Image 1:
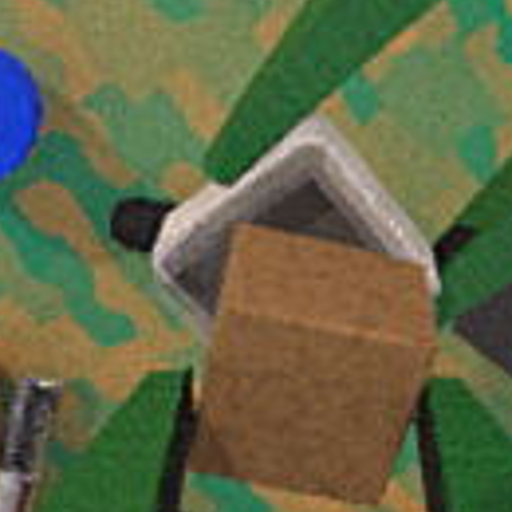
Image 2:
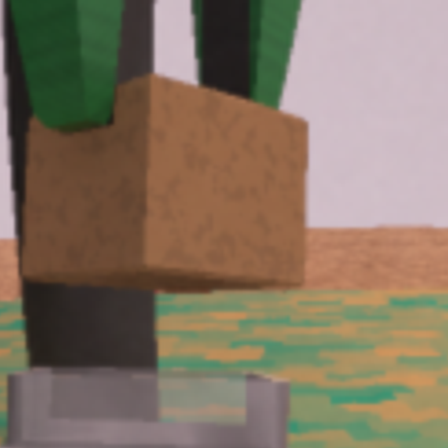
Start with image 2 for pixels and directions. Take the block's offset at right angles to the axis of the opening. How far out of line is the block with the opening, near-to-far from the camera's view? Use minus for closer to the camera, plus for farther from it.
-4.3 mm
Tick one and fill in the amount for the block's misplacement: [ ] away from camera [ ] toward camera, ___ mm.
Toward camera, 4.3 mm
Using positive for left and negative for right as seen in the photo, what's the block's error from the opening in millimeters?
-1.4 mm
